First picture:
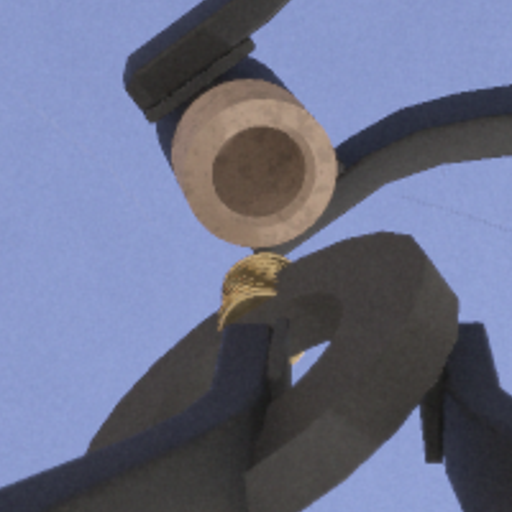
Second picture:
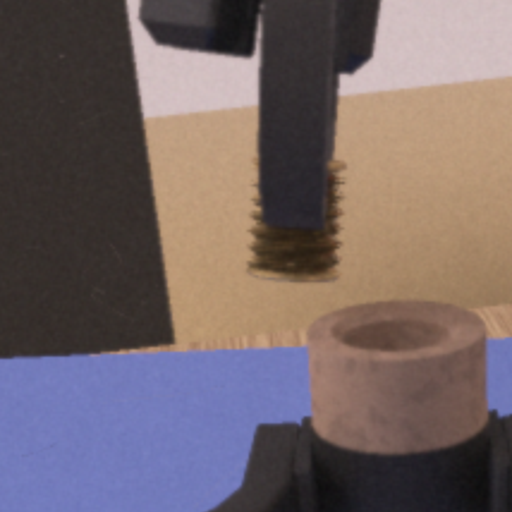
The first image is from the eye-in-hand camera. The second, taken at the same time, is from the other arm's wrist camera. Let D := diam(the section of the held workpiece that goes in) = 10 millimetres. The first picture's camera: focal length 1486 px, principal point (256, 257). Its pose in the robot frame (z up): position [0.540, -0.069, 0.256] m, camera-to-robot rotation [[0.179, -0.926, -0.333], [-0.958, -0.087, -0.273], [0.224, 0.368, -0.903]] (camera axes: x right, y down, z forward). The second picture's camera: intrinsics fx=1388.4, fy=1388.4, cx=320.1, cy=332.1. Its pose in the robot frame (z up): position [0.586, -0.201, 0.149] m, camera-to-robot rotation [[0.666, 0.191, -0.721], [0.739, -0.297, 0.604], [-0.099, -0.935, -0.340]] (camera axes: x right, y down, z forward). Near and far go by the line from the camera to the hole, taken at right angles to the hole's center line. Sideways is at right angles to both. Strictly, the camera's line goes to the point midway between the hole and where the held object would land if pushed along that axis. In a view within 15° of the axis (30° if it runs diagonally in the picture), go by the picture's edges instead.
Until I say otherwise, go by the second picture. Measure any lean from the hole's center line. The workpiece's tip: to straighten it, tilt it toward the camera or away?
Away, by 10°.
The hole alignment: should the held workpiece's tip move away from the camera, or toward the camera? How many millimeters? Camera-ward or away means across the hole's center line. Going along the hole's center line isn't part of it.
7.9 mm toward
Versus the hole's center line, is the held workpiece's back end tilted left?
no
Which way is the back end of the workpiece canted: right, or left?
It's canted right.
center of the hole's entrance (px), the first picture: (260, 174)
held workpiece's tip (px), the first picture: (265, 291)
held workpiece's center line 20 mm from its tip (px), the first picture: (263, 367)
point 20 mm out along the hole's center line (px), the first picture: (299, 233)
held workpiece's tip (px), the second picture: (293, 276)
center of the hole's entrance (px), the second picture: (396, 328)
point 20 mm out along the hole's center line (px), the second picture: (387, 125)
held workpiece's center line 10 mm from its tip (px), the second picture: (298, 178)
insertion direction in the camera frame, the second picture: [0.06, 0.94, 0.33]
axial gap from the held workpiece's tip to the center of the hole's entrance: 3.5 mm
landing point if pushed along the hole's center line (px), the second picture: (295, 308)
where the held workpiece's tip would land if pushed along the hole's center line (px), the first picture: (259, 280)
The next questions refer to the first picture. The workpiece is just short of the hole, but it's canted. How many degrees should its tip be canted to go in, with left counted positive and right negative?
+11°
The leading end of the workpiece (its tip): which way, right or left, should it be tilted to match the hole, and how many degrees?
Left, 11°
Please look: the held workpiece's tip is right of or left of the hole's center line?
left
